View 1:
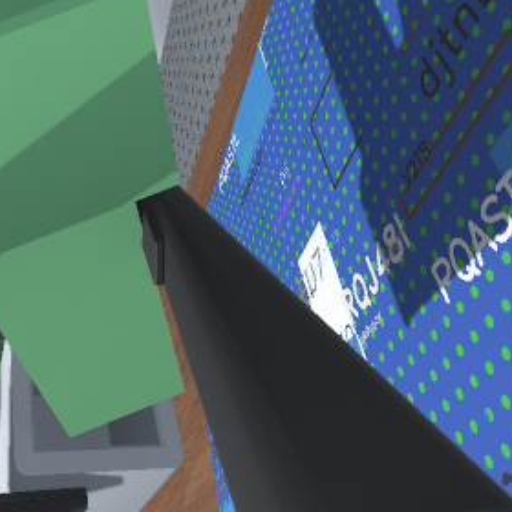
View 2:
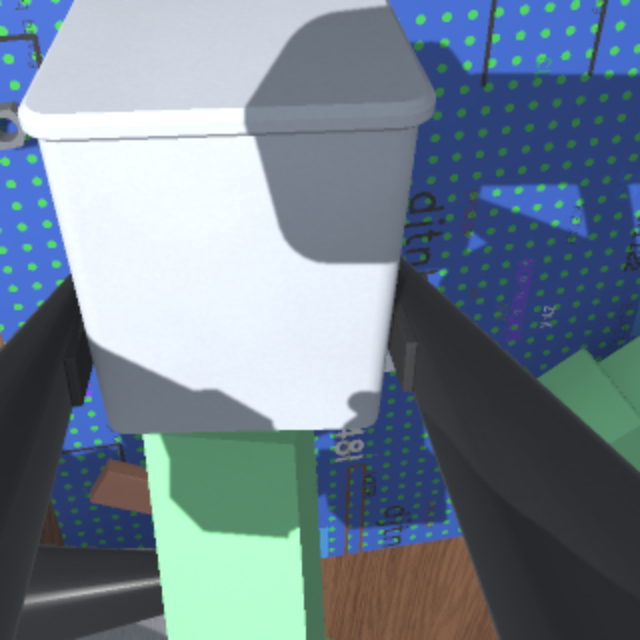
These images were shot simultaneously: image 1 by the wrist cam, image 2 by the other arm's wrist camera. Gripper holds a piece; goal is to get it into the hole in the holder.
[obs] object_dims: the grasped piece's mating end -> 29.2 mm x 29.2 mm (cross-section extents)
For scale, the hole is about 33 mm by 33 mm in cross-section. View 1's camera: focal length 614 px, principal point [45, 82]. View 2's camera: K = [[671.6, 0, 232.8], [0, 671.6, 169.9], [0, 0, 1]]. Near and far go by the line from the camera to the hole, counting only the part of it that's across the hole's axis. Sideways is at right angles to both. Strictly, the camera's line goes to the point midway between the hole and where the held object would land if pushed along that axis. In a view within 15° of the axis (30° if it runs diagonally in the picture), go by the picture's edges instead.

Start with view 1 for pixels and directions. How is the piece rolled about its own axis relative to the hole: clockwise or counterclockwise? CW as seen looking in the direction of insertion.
Counterclockwise
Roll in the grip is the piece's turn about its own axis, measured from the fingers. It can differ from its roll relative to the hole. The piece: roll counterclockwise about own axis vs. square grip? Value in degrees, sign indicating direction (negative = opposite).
11
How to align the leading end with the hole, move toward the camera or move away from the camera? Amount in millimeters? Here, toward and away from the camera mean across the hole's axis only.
Away, 2.0 mm
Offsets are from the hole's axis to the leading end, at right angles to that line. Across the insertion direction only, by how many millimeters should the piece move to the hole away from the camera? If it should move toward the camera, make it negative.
+2.0 mm
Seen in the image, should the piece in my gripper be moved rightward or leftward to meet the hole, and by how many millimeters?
Leftward, 1.4 mm
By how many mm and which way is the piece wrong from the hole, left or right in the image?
1.4 mm right
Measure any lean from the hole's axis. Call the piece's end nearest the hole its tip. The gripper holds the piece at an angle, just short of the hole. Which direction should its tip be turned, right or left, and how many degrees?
Left, 19 degrees
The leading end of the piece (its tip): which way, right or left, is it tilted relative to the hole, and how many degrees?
Right, 19°
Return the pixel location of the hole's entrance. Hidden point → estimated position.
[91, 379]
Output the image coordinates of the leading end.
[107, 356]
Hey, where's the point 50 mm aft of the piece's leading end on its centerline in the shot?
[61, 249]
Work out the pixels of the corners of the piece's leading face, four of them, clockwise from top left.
[39, 325], [139, 286], [185, 391], [70, 437]
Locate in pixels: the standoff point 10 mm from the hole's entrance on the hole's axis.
[97, 364]
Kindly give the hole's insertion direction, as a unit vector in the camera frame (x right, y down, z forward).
[-0.12, 0.73, 0.67]
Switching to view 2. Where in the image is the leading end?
[233, 395]
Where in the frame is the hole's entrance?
[241, 326]
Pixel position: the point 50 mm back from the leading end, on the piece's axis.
[249, 592]
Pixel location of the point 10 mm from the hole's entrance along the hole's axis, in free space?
[243, 361]
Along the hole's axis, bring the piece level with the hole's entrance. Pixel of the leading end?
[228, 326]
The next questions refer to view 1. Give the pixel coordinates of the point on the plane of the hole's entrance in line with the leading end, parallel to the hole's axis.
[93, 389]
